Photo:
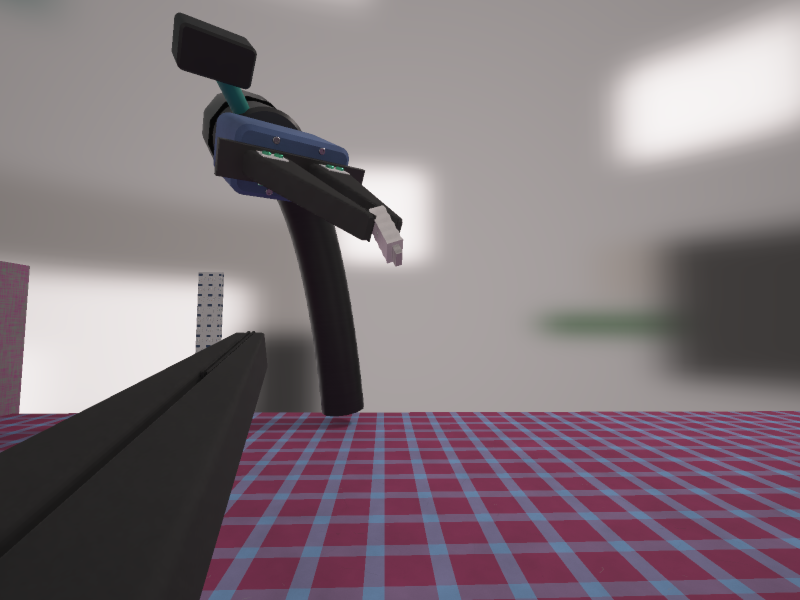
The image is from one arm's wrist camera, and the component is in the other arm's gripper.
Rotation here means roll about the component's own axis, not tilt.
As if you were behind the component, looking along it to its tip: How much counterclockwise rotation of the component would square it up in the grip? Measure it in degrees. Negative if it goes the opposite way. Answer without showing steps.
+28.4
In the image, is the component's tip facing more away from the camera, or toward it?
toward
